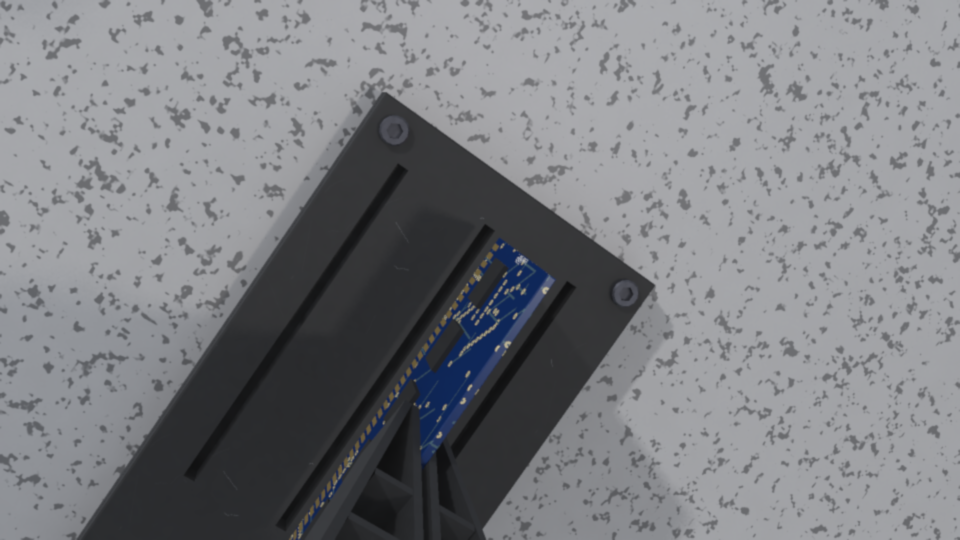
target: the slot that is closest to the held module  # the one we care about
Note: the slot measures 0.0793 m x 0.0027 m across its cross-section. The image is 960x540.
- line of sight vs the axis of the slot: 18 degrees
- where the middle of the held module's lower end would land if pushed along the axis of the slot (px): [384, 379]
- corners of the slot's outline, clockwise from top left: [483, 226], [493, 233], [287, 528], [276, 523]
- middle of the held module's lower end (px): [390, 399]
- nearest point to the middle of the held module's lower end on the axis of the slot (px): [390, 399]
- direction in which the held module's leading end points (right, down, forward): [-0.19, -0.19, 0.96]
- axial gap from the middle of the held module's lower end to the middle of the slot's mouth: 13.4 mm
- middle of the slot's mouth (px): [384, 379]
